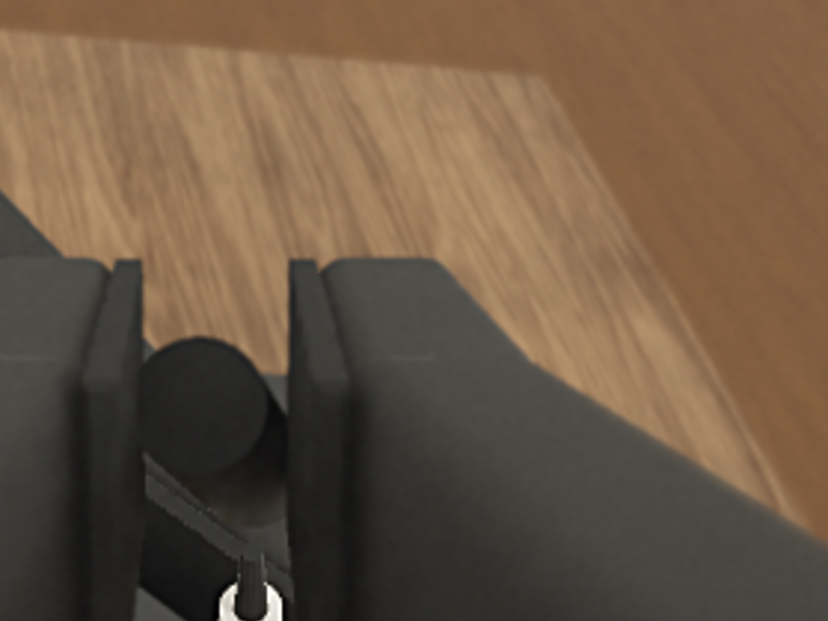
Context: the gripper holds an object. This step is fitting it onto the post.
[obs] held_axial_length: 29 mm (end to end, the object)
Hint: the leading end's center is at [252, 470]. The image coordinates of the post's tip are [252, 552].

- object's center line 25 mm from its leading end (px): [206, 415]
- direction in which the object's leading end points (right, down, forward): [0.15, 0.24, 0.96]
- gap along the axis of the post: 13.0 mm
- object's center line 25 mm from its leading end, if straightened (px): [258, 278]
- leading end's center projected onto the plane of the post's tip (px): [250, 552]
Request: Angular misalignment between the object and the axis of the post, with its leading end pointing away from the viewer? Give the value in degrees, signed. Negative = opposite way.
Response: 24
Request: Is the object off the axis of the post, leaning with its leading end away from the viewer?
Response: yes
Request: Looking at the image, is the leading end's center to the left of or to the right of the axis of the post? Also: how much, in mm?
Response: left, 0.2 mm
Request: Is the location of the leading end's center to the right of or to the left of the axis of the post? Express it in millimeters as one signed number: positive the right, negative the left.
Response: -0.2
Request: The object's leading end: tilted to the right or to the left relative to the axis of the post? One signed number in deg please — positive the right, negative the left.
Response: 7
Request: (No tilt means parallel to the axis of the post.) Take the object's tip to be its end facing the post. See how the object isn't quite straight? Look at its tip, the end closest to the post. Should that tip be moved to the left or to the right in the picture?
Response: Left
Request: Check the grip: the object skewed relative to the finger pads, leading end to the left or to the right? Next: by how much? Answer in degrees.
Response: right, 8°
